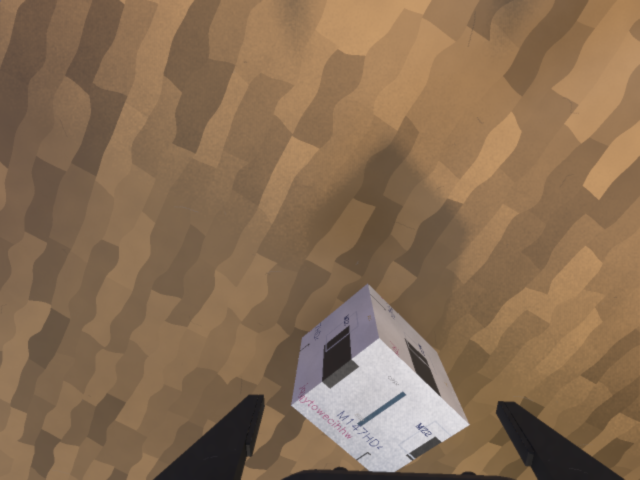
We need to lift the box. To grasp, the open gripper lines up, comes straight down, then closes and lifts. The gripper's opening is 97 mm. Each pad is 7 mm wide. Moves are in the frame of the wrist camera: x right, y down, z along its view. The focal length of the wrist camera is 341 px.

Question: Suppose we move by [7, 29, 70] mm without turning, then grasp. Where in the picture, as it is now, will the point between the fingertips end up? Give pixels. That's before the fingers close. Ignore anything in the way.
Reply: [371, 396]

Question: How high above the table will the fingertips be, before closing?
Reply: 43 mm

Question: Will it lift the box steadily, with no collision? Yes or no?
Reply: No

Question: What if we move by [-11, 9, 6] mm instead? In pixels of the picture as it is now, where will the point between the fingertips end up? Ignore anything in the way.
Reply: [350, 416]

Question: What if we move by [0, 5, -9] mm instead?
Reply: [382, 425]
